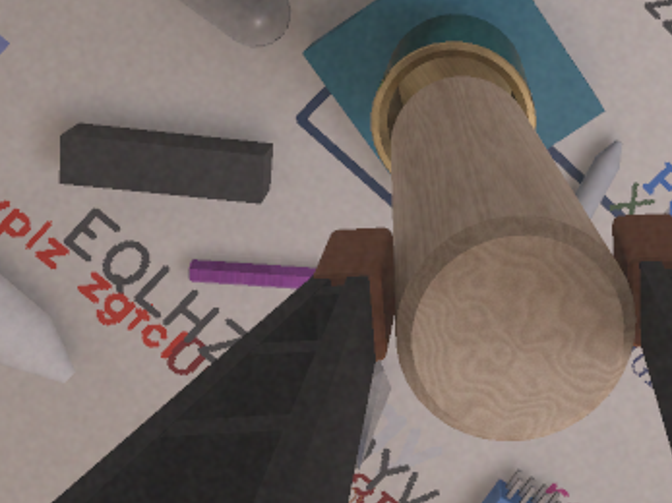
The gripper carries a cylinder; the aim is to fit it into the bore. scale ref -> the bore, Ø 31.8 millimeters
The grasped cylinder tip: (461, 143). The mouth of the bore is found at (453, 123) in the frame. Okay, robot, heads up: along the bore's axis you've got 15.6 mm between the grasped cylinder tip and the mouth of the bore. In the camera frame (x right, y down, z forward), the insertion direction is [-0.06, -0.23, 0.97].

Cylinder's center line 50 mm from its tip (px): (480, 208)
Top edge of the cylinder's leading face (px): (460, 83)
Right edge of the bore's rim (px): (520, 122)
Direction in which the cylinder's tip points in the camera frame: [-0.13, -0.22, 0.97]
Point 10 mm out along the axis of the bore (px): (453, 133)
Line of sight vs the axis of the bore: 13°
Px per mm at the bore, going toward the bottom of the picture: 4.1
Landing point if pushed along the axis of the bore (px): (461, 127)
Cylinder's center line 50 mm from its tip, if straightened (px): (459, 212)
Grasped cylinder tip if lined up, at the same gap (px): (453, 139)

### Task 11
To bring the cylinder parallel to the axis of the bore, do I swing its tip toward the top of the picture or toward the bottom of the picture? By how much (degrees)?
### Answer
Up, 1°

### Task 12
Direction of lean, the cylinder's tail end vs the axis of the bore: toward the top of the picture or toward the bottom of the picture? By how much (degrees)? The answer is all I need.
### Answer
Up, 1°

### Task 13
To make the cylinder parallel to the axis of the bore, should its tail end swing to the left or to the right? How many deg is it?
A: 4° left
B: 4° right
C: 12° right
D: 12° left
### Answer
A

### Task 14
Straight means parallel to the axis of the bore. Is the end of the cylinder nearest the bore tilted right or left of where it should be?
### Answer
left

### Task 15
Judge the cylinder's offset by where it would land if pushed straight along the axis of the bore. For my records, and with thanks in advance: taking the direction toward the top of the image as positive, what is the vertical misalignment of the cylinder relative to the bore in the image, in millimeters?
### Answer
-1 mm
